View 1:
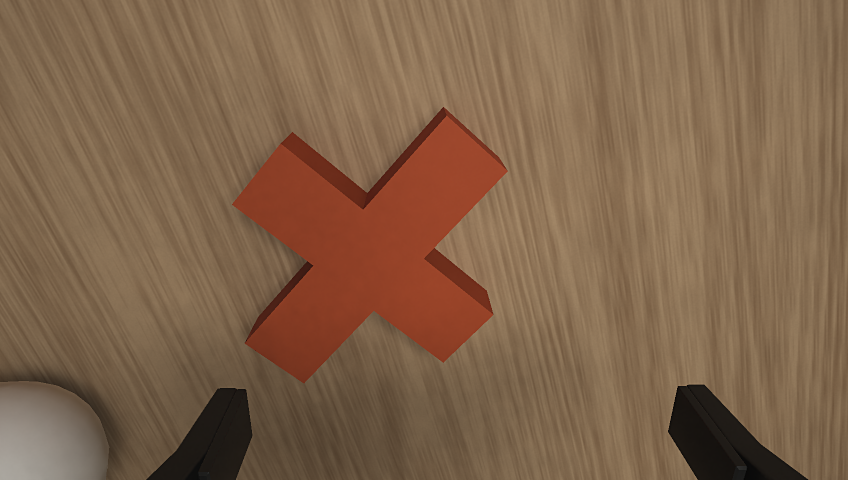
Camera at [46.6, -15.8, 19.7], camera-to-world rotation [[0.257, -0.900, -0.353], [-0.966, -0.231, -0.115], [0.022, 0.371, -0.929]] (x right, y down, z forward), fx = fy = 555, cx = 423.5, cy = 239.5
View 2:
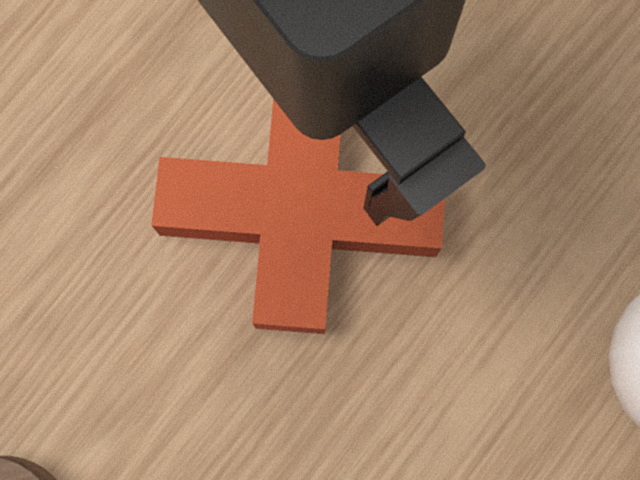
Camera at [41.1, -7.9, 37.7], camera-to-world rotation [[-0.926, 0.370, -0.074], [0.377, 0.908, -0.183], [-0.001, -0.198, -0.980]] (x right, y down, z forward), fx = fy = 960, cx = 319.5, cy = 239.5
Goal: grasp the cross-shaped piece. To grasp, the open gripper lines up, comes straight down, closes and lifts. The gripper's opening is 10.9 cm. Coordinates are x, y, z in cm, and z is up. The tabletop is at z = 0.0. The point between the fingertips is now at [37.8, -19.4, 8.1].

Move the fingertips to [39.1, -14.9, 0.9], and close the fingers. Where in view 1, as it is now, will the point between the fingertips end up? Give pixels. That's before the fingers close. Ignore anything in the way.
[334, 227]

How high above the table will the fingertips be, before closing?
0.9 cm

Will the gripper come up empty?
No.
